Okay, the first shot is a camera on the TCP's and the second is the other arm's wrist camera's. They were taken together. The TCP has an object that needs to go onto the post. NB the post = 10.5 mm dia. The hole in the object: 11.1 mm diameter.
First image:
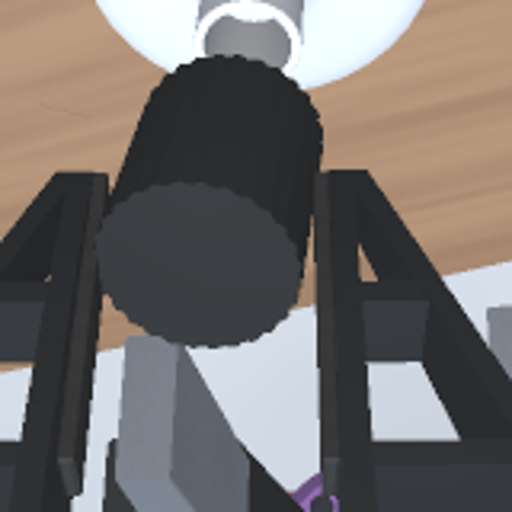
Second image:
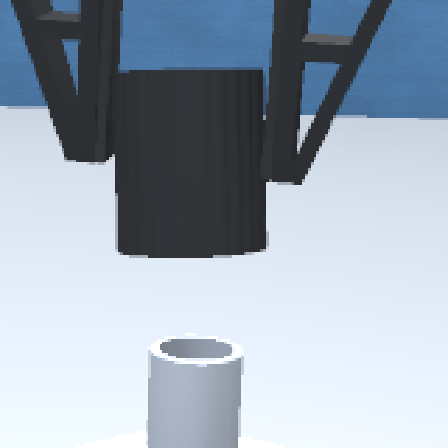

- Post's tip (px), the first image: (247, 46)
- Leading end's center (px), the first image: (232, 134)
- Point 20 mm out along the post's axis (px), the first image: (234, 182)
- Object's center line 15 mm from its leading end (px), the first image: (206, 233)
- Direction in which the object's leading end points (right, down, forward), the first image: [0.08, -0.60, 0.80]
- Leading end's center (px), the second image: (191, 249)
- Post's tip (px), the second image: (196, 348)
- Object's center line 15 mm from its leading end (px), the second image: (188, 113)
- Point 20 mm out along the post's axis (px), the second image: (203, 174)
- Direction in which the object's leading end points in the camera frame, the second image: [0.02, 1.00, 0.05]
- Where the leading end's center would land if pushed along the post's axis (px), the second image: (187, 351)
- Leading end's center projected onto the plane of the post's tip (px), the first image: (240, 58)
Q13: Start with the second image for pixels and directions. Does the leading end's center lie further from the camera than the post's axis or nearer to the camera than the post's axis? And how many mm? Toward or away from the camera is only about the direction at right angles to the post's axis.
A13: Nearer, 1.3 mm
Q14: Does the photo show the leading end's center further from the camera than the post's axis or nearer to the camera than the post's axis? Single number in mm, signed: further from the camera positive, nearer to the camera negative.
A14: -1.3
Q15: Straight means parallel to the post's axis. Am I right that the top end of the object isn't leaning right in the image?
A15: Yes
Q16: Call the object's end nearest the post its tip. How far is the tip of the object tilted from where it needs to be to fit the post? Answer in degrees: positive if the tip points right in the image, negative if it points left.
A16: +3°
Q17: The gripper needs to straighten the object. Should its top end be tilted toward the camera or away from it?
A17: toward
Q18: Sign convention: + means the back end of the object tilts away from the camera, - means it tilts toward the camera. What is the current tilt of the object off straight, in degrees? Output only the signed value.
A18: +7
